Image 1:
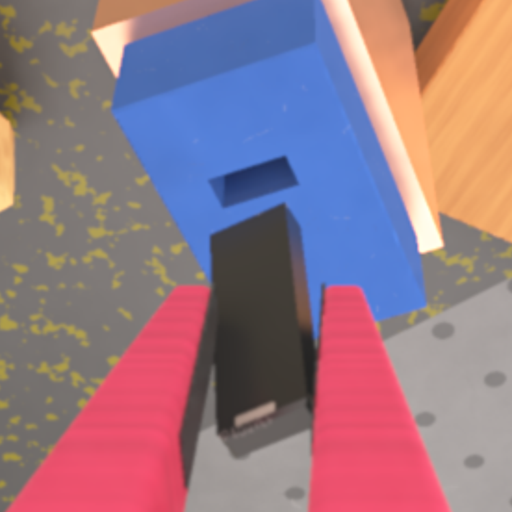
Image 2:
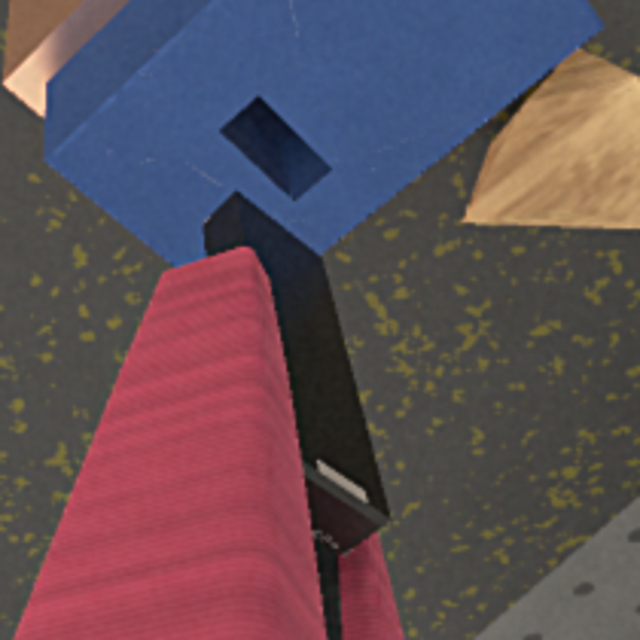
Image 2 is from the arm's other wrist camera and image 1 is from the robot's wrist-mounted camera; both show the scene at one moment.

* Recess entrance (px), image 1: [253, 182]
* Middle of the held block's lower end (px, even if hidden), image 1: [255, 228]
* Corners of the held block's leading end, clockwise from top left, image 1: [215, 233], [282, 203], [294, 222], [228, 251]
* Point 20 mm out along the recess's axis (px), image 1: [251, 248]
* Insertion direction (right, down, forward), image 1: [-0.06, -0.67, 0.74]
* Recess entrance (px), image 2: [277, 150]
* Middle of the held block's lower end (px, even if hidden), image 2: [262, 238]
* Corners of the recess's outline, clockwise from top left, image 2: [218, 130], [258, 94], [333, 169], [294, 202]
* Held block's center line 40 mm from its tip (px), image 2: [301, 442]
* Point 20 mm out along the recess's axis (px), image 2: [299, 228]
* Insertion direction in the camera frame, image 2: [-0.13, -0.65, 0.75]
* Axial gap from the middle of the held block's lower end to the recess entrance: 20.2 mm
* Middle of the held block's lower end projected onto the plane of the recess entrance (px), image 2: [243, 158]
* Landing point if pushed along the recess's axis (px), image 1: [257, 162]
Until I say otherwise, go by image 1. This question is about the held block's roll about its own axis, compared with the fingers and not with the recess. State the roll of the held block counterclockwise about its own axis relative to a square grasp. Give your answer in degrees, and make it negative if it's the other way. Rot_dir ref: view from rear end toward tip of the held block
24
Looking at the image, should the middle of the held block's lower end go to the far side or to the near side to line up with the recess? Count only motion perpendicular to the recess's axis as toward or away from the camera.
Far side
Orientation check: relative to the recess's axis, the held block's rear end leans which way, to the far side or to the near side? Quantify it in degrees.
Near side, 1°
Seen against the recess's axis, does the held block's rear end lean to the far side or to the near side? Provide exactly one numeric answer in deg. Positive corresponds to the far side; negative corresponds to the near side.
-1
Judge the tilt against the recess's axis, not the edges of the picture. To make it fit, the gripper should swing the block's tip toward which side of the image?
Right
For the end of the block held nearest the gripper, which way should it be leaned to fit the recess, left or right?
left
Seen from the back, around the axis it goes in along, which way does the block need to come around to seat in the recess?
Clockwise
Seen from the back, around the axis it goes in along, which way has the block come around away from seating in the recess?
Counterclockwise
